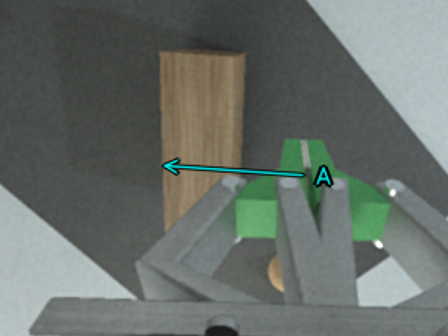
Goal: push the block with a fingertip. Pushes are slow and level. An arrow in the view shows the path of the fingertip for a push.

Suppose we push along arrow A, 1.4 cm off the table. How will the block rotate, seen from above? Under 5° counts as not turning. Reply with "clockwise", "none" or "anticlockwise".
clockwise
